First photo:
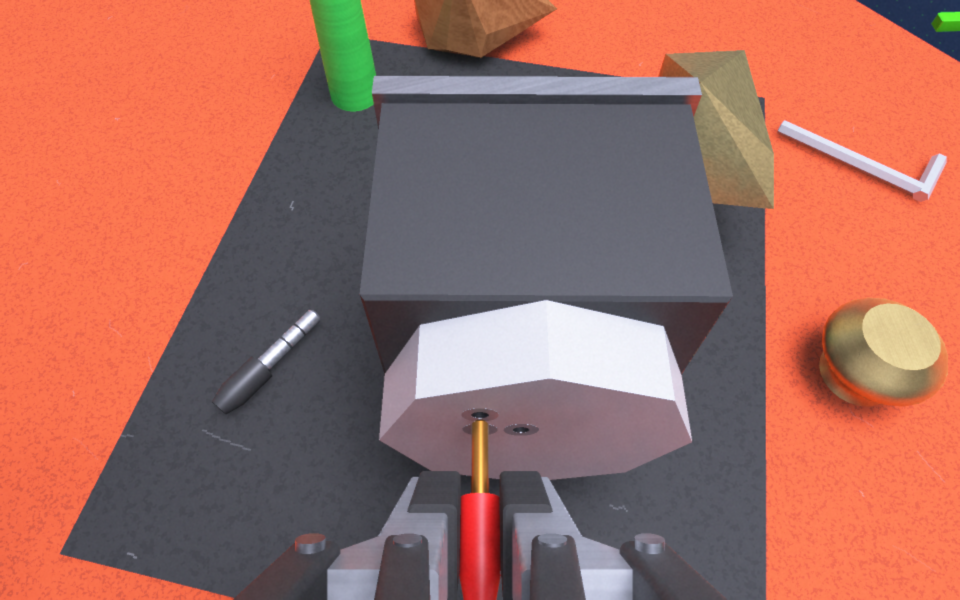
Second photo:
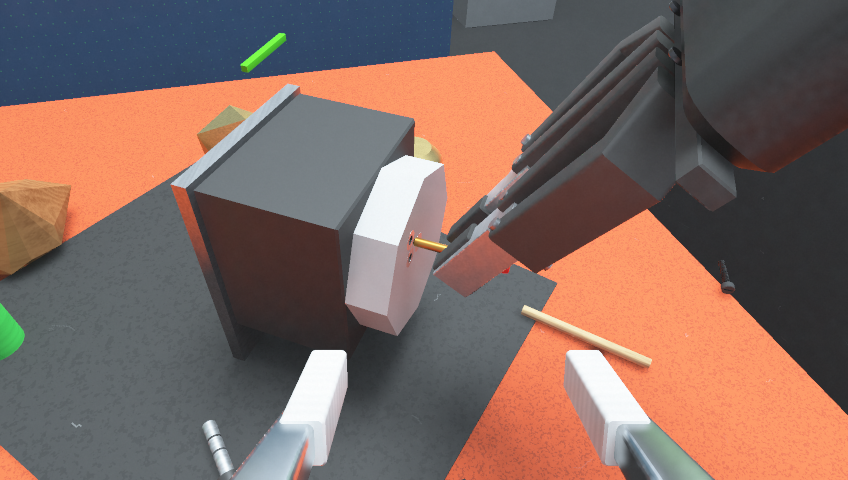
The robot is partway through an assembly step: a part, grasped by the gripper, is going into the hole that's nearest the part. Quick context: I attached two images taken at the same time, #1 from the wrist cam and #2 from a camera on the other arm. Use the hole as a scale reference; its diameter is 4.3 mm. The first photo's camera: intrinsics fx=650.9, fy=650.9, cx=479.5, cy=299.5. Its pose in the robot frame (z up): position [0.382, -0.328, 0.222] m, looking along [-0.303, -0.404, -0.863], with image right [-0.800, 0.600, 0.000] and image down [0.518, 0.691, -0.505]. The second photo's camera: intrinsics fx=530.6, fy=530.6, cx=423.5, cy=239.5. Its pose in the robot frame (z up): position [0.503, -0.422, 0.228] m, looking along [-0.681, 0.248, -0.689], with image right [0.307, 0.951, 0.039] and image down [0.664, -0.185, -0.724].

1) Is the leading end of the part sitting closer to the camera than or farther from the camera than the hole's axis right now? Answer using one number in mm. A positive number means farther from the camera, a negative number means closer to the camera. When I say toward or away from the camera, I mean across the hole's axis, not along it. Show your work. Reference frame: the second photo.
The second photo: leading end at [414, 241], hole at [410, 240]
The first photo: leading end at [480, 421], hole at [480, 415]
Let g be the gap along the axis, d the offset away from the second photo's camera, and s the offset downward in the second photo
s ≈ 0.0 mm
In the second photo it looks 1.6 mm out along the axis: 0.97 g + 0.24 d = 1.6
In the first photo it looks 0.0 mm across the axis (right is positive): 0.71 d - 0.71 s = 0.0
Solving: g = 1.6 mm, d = 0.0 mm
Answer: 0.0
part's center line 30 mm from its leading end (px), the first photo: [480, 554]
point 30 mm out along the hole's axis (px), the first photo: [479, 546]
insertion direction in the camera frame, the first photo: [0.01, -0.86, 0.51]
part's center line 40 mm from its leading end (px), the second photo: [506, 265]
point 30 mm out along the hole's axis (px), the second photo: [479, 258]
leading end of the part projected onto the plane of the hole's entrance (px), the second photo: [410, 240]
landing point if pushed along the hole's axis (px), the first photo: [480, 414]
